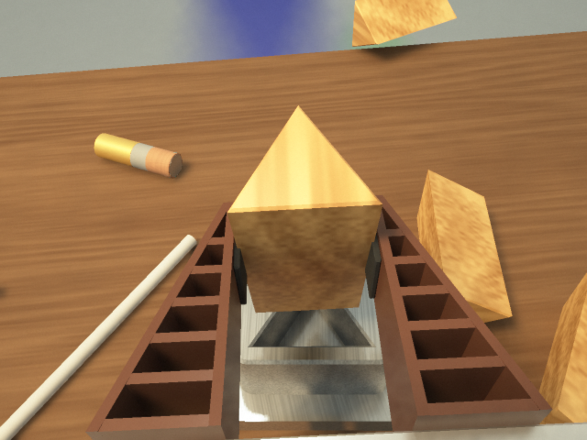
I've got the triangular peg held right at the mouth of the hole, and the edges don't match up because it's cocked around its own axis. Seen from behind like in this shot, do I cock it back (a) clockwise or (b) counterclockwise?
a
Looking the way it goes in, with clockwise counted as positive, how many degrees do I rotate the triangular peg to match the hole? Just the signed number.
+3
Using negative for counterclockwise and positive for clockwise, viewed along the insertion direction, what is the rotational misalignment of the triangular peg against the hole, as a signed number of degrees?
-3°
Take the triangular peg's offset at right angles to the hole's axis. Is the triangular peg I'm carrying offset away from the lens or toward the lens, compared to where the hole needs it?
It's offset away from the lens.
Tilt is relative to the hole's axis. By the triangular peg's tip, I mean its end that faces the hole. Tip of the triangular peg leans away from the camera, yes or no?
Yes
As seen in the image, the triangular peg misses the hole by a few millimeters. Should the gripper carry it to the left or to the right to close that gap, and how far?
To the right, 2.0 mm
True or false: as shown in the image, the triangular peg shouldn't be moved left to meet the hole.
True
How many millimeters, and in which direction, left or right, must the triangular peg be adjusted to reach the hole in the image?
2.0 mm, right
